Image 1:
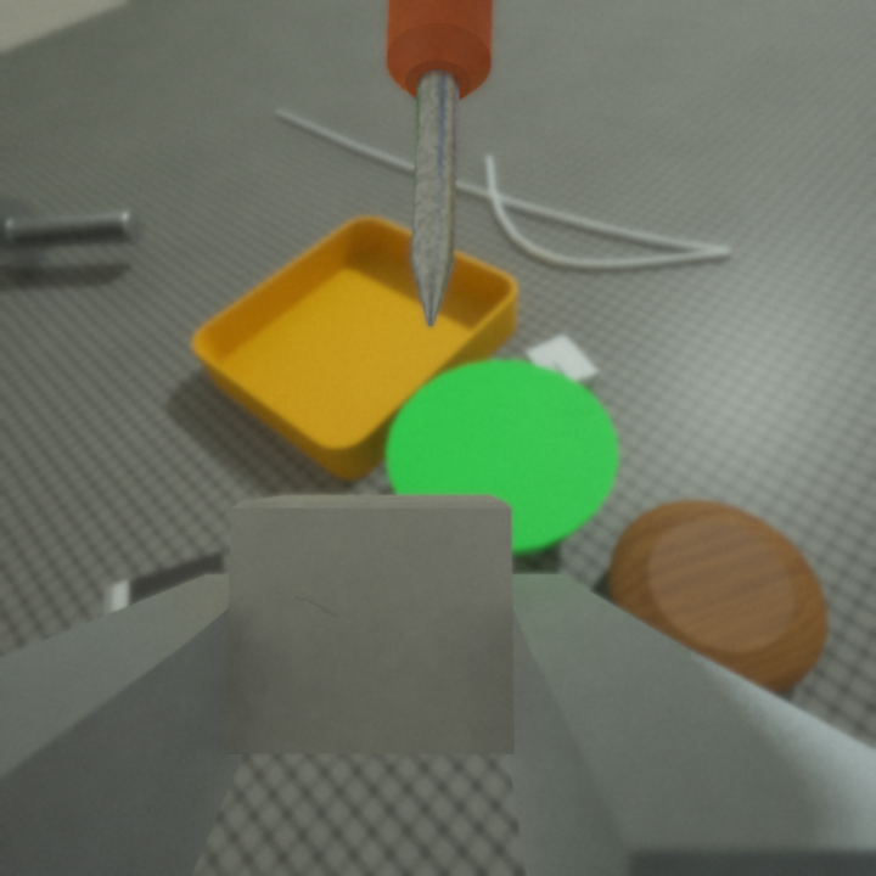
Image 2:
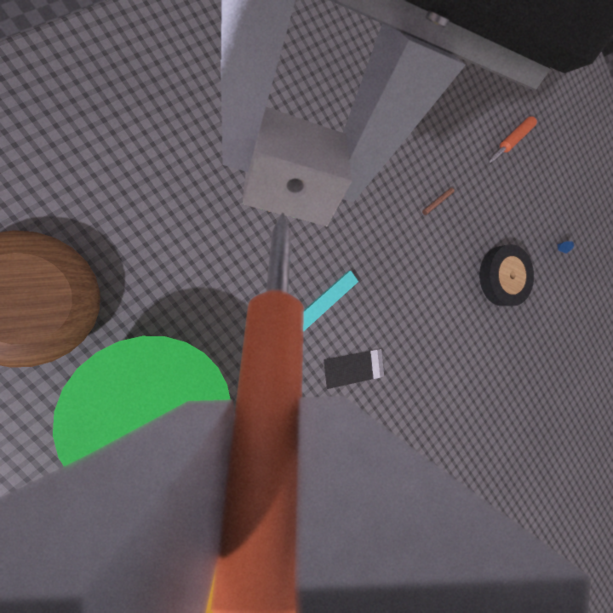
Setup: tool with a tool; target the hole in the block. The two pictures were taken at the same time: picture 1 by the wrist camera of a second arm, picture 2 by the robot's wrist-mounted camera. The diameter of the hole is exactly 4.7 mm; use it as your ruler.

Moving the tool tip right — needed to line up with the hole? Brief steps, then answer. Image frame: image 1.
Tip at (430, 326), hole at (386, 498)
Gap along the axis ≈ 16.9 mm
Pushed straight in, it lands at (430, 500)
Its miss has a component of 43.6 px right
Scale that way ≈ 10.06 px/mm
Offset = 43.6 / 10.06 = 4.3 mm
Answer: No
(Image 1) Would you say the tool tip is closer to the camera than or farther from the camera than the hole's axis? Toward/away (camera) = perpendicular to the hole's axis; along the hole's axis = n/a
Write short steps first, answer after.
Image 1: tip at (430, 326), hole at (386, 498)
Image 2: tip at (282, 213), hole at (295, 187)
Let g be the gap along the axis, d the offset away from image 1's camera, and s the offset to the right in image 1
s ≈ 4.3 mm
In image 1 it looks 16.6 mm out along the axis: 1.0 g + 0.05 d = 16.6
In image 2 it looks 5.8 mm out along the axis: 0.62 g + 0.76 d - 0.21 s = 5.8
Solving: g = 16.8 mm, d = -4.9 mm
Answer: Closer
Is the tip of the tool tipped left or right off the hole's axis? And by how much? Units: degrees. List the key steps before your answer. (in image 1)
Tip at (430, 326)
30 mm back along its center line: (439, 33)
If it were straight, that would be at (430, 30)
The difference has a component of 9.3 px right
At about 9.94 px/mm, that's 9.3 / 9.94 = 0.9 mm
Its rear end leans asin(0.9 / 30) = 2° that way, so its tip points left
Answer: 2 deg left
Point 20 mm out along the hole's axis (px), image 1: (387, 308)
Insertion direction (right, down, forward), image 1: [0.00, 1.00, -0.06]
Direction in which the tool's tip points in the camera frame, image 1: [-0.03, 1.00, -0.07]
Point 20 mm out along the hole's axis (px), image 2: (295, 241)
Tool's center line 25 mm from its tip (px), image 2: (276, 302)
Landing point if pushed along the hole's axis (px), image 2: (283, 168)
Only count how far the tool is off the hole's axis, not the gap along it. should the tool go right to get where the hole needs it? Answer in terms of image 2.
yes
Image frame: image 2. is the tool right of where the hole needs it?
no
